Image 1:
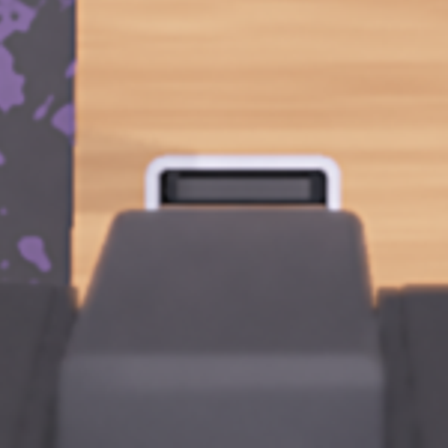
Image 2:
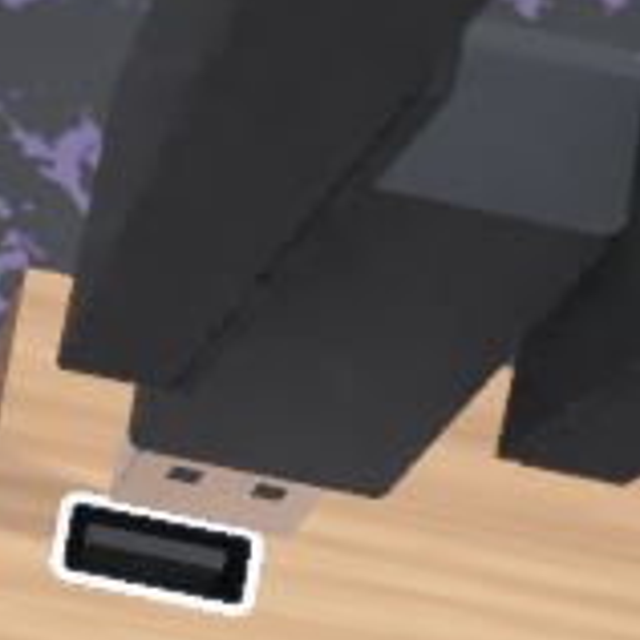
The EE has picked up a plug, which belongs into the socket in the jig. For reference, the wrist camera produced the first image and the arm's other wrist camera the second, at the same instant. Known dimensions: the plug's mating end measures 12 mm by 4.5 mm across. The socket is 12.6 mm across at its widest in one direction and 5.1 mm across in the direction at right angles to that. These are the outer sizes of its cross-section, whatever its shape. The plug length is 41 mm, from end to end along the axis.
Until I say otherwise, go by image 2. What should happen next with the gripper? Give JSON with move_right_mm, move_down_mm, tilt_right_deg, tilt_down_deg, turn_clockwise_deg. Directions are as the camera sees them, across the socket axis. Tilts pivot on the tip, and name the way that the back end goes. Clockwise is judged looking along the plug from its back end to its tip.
{"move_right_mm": -0.1, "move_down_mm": -0.1, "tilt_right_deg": 0, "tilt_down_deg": 0, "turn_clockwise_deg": 0}
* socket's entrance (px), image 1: (243, 204)
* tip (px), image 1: (241, 241)
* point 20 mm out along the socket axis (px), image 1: (235, 281)
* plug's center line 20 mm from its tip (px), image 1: (233, 331)
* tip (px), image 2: (204, 490)
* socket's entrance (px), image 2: (157, 553)
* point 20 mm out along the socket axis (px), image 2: (252, 418)
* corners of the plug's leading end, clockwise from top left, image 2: (118, 439), (301, 477), (291, 541), (107, 503)
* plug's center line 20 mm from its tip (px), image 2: (314, 334)
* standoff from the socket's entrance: 10.2 mm
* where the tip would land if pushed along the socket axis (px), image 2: (158, 554)
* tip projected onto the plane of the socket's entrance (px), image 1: (244, 205)
